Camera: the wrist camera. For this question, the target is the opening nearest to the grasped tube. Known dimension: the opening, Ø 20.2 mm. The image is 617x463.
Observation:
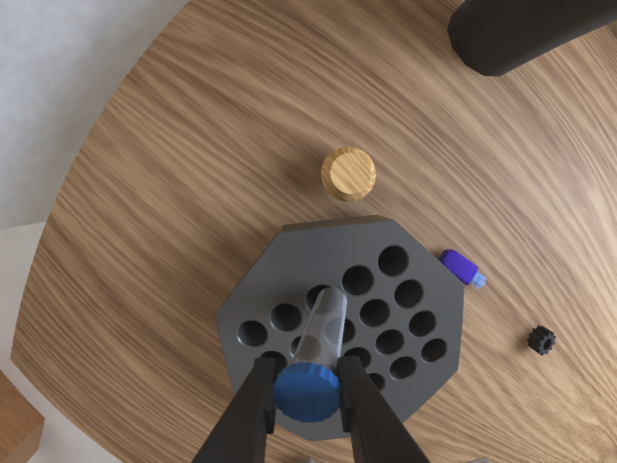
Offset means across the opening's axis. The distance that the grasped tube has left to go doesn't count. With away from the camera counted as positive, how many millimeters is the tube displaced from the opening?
-1 mm
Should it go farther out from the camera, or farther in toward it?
Farther out from the camera, 1 mm.
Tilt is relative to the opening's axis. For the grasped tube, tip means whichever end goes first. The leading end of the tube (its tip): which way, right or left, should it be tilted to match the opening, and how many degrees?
Left, 10°
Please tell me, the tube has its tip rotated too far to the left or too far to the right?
Too far to the right.
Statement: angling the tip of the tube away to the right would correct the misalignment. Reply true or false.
false
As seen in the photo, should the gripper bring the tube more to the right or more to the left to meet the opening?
It should bring it more to the left.
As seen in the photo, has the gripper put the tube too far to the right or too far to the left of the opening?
It has put it too far to the right.
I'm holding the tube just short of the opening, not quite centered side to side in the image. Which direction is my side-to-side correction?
Leftward.
